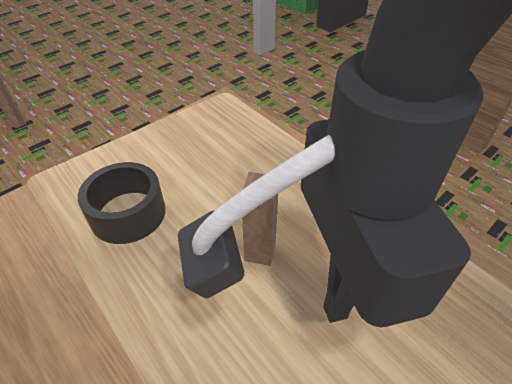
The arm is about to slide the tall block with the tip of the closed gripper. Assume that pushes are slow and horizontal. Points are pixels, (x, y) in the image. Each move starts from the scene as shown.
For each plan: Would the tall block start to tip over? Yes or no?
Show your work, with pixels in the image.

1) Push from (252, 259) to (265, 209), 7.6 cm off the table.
Center of mass: (260, 222)
The push is 7.6 cm up, and the edge of the base is 1.7 cm past the center of mass.
Tipping takes table friction over about 0.2, and most tables have more.
Answer: Yes

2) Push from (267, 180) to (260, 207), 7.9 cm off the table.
Center of mass: (260, 222)
The push is 7.9 cm up, and the edge of the base is 1.6 cm past the center of mass.
Tipping takes table friction over about 0.2, and most tables have more.
Answer: Yes
